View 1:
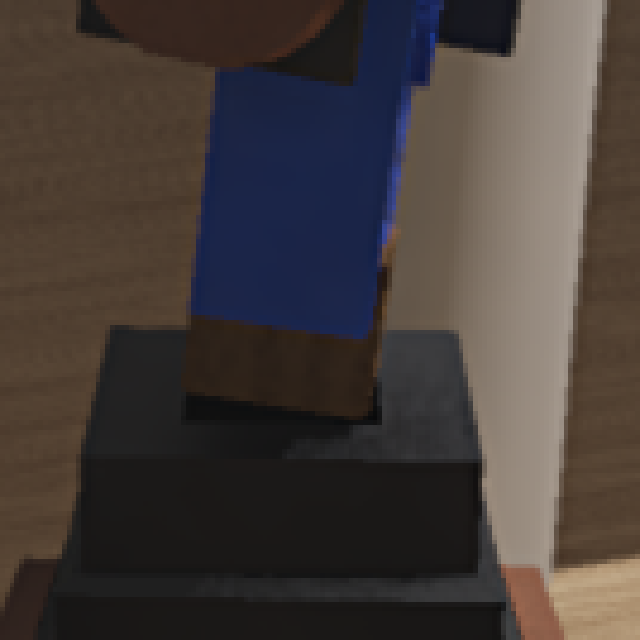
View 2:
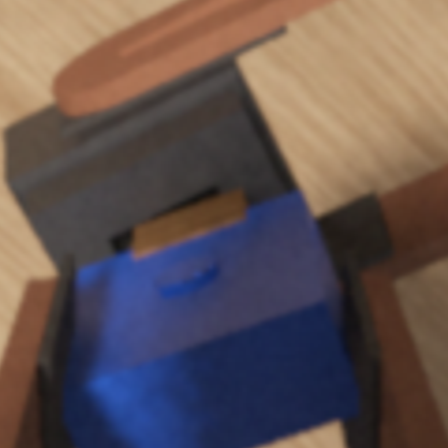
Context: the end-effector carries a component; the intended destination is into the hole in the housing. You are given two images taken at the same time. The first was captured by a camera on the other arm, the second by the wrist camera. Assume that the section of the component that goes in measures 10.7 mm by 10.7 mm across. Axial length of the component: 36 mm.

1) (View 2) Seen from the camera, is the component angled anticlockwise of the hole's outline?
No
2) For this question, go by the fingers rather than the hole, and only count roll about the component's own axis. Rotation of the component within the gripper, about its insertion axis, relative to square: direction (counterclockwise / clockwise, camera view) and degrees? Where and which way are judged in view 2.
counterclockwise, 20°
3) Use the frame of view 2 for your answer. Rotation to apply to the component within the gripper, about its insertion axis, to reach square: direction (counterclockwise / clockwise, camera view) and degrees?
clockwise, 20°
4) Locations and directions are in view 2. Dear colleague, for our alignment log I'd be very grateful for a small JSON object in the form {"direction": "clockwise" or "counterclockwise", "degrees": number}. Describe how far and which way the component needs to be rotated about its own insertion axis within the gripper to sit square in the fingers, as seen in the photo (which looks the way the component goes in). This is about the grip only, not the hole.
{"direction": "clockwise", "degrees": 20}
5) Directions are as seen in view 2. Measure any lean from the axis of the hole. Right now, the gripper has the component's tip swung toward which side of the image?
Right
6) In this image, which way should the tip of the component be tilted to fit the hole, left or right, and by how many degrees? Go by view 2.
Left, 6 degrees
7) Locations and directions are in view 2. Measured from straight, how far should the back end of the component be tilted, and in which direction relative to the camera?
6°, away from the camera
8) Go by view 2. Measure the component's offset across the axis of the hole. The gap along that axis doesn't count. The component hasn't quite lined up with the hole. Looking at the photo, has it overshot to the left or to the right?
It has overshot to the right.
